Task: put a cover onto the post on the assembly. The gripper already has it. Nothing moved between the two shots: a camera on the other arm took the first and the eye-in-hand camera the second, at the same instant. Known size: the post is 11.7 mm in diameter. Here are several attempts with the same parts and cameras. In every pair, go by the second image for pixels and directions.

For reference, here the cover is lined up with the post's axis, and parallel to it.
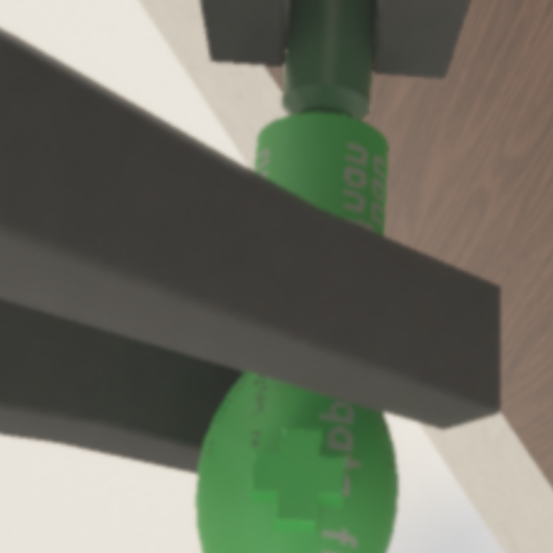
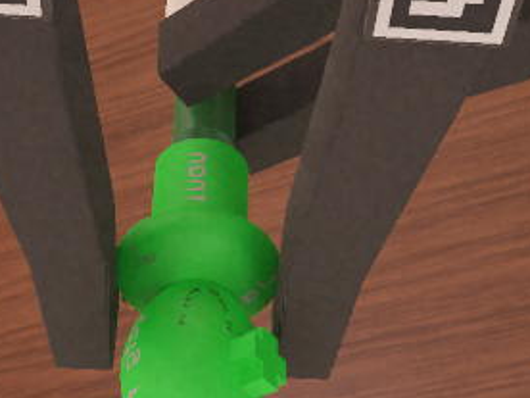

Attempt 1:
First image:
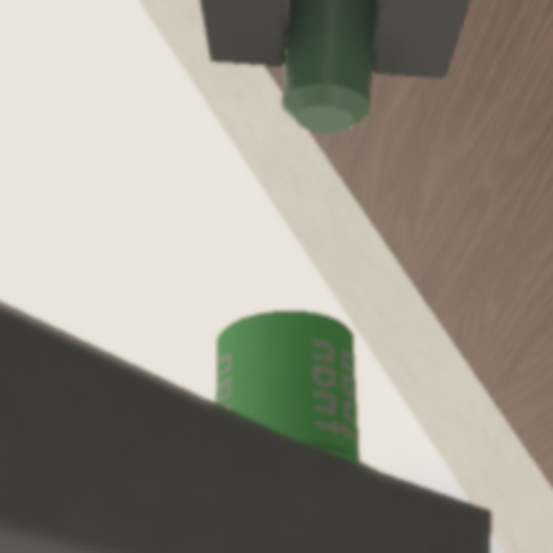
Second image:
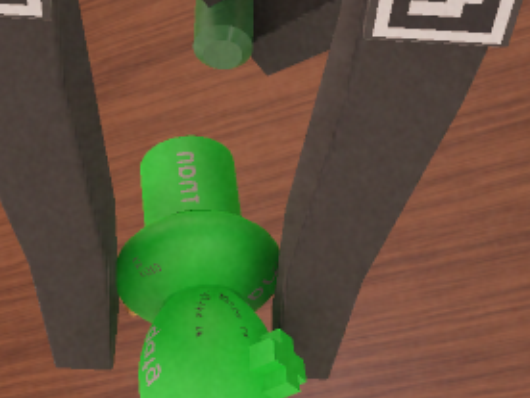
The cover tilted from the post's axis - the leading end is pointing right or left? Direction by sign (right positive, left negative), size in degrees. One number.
-7
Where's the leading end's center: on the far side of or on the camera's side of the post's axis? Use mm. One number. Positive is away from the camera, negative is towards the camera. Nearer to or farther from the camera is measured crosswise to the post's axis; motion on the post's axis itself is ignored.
0.6
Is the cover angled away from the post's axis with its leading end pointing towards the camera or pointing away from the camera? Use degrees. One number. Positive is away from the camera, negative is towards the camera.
-2
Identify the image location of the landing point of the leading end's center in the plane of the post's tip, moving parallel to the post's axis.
[193, 55]
